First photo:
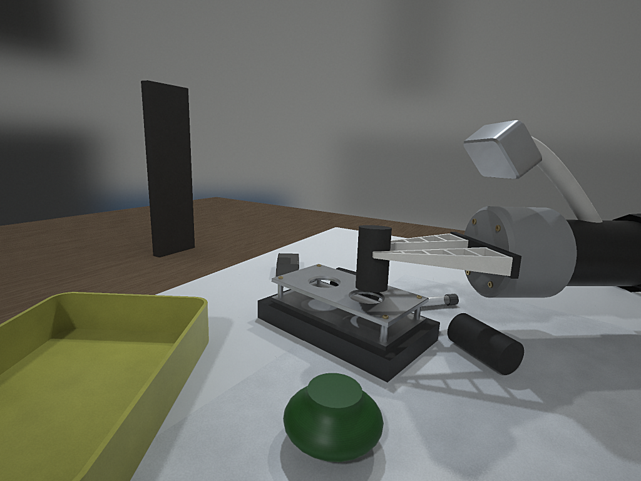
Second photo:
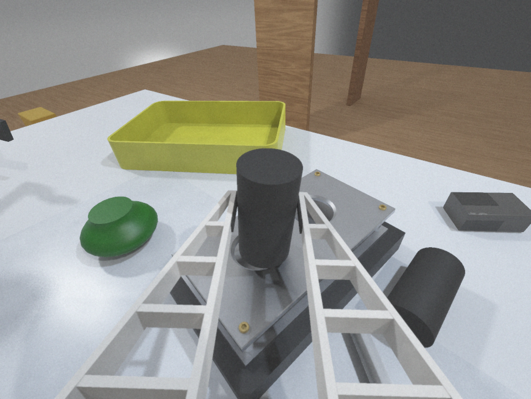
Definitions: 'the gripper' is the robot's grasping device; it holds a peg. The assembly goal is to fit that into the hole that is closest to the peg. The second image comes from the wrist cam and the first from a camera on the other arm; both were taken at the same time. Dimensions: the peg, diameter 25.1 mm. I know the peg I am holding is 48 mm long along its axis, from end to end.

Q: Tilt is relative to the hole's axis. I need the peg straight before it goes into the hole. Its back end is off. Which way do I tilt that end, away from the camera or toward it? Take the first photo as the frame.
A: Toward the camera.
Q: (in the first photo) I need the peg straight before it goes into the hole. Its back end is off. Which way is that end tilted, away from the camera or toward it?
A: Away from the camera.
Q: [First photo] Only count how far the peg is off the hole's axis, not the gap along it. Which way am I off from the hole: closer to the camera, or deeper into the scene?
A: Deeper into the scene.
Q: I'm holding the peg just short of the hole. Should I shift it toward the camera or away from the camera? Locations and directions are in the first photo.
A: I should shift it toward the camera.
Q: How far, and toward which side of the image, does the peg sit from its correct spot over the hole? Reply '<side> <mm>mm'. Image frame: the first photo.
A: right 3.1mm
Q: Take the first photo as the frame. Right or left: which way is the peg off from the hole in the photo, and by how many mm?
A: Right, 3.1 mm
